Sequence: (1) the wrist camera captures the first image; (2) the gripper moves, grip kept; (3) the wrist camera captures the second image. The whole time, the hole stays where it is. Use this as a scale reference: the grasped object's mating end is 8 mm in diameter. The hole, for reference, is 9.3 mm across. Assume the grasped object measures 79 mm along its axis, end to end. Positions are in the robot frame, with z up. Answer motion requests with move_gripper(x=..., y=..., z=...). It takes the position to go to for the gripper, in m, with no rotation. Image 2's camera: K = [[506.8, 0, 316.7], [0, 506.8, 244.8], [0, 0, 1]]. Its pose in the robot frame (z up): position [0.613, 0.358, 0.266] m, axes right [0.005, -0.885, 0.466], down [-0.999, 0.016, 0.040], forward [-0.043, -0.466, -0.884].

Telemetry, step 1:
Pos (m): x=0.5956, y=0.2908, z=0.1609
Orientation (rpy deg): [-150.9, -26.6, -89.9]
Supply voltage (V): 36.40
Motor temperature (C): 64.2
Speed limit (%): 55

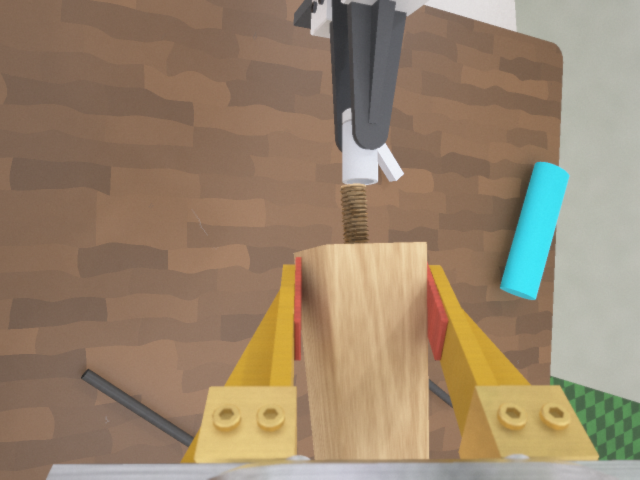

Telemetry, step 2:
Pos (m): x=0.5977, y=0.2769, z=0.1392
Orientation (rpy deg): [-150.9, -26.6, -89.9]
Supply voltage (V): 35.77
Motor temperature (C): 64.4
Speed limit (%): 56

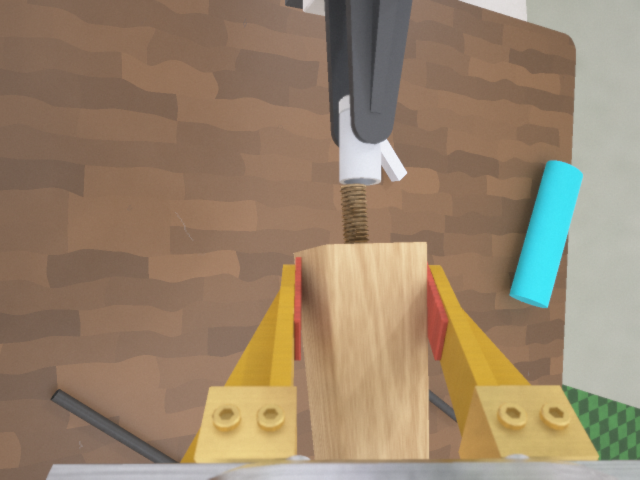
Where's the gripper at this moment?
x=0.5977, y=0.2769, z=0.1392

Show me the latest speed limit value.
56%
